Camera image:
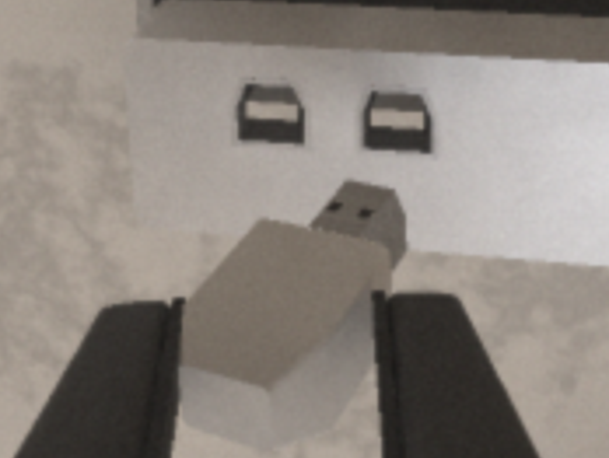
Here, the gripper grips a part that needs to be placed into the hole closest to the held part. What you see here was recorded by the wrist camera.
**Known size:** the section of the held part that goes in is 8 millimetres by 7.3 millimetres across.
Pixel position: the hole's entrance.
[396, 122]

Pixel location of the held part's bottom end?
[372, 212]

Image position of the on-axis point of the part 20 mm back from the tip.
[291, 320]

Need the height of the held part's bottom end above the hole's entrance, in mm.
19

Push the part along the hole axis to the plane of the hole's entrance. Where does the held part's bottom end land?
[392, 129]

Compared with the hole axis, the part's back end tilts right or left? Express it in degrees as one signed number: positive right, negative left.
-15

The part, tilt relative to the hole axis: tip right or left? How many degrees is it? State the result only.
15° right

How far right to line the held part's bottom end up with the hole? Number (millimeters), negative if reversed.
0

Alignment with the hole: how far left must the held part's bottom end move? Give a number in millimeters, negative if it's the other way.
0

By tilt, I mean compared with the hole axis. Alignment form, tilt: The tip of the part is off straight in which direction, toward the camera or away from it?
The tip is off straight by 5° toward the camera.

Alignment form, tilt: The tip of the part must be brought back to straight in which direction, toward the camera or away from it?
The tip must be brought back 5° away from the camera.
